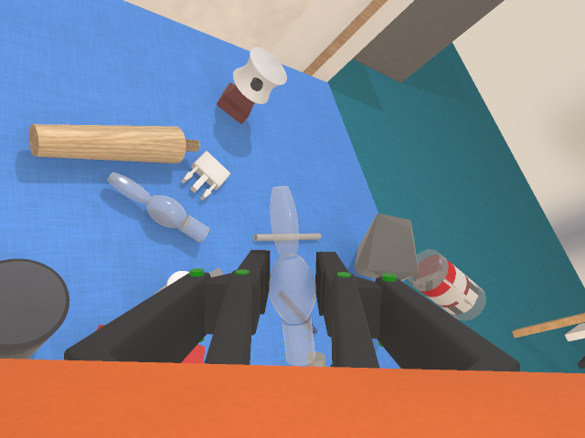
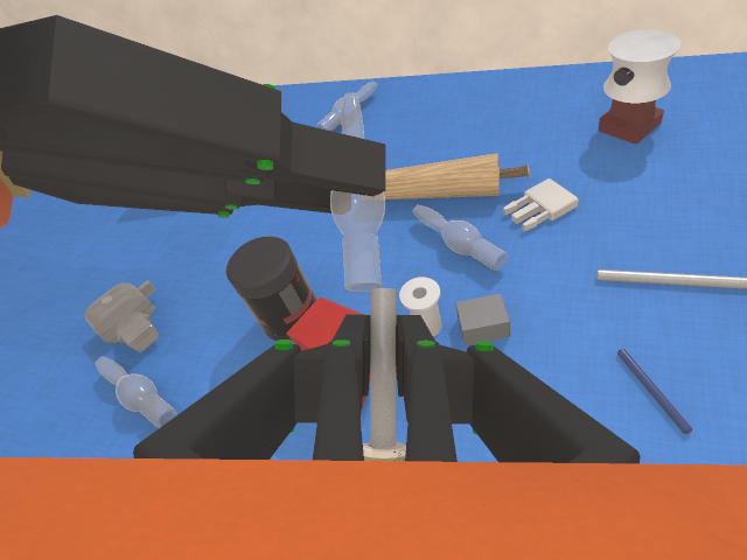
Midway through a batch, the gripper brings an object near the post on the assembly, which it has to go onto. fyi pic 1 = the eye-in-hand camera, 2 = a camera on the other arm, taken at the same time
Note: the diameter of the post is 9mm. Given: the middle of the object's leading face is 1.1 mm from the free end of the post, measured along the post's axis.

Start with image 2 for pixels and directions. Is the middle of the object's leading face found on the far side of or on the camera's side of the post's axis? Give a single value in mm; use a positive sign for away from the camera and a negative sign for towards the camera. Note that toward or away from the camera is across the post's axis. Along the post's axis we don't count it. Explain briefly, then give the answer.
Image 2: leading end at (363, 287), post at (383, 289)
Image 1: leading end at (301, 358), post at (316, 356)
Let g be the gap along the axis, d the offset away from image 2's camera, and s the offset to the right in image 2
s ≈ -7.3 mm
In image 2 it looks 0.6 mm out along the axis: 0.99 g - 0.11 d = 0.6
In image 1 it looks -6.9 mm across the axis (right is positive): -0.92 d + 0.39 s = -6.9
Solving: g = 1.1 mm, d = 4.4 mm
So: 4.4
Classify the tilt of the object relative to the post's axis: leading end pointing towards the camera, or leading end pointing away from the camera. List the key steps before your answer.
Leading end at (363, 287)
50 mm back along its center line: (355, 164)
If it were straight, that would be at (364, 157)
The difference has a component of 5.7 px away from the camera
At about 0.95 px/mm, that's 5.7 / 0.95 = 6.0 mm
Its back end leans asin(6.0 / 50) = 7° that way, so its leading end points towards the camera
So: Towards
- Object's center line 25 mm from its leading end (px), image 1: (294, 307)
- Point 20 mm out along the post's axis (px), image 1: (317, 316)
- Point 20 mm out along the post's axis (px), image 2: (383, 234)
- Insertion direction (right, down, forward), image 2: [-0.01, 0.99, -0.13]
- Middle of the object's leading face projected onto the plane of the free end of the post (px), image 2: (363, 290)
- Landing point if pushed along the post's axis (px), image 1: (301, 360)
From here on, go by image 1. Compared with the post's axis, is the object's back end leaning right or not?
No
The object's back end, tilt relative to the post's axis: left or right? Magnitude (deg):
8 degrees left
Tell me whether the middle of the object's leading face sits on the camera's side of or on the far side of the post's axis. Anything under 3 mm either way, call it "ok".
Camera's side
